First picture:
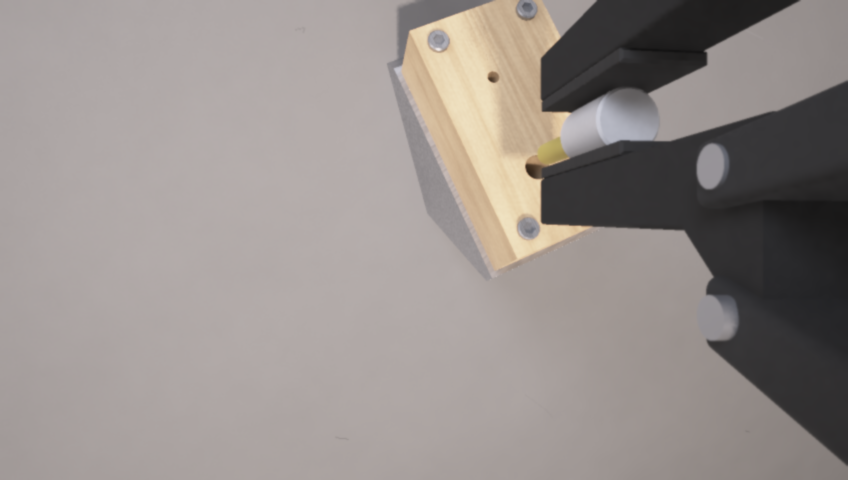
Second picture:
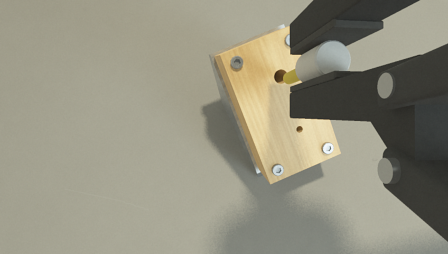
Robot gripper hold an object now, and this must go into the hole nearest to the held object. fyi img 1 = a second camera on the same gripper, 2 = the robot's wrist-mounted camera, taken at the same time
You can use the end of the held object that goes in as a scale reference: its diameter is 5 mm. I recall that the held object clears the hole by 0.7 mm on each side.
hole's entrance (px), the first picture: (537, 167)
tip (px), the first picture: (547, 153)
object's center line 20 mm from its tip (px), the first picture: (581, 139)
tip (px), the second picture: (288, 78)
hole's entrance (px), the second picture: (280, 76)
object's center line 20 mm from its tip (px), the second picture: (307, 70)
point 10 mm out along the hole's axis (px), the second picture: (288, 77)
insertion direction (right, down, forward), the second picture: [-0.14, -0.18, 0.97]
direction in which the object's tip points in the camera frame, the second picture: [-0.14, 0.00, 0.99]
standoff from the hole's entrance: 0.0093 m
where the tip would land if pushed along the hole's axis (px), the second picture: (282, 77)
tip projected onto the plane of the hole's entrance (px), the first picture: (535, 165)
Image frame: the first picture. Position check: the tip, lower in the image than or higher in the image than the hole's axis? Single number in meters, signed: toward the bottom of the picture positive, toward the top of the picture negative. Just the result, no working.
-0.0003
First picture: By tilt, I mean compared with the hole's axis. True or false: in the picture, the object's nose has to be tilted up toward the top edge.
False
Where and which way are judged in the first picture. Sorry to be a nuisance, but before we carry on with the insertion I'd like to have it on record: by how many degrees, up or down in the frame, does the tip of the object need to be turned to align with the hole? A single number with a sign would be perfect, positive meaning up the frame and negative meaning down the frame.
-10°
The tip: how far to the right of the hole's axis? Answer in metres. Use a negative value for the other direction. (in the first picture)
-0.0005
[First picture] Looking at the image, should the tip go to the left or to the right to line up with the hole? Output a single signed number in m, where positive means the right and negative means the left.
0.0005
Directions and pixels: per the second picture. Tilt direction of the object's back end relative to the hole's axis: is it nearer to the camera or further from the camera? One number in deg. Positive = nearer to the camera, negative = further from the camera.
1
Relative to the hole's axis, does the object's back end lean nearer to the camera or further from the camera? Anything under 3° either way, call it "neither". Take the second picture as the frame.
neither
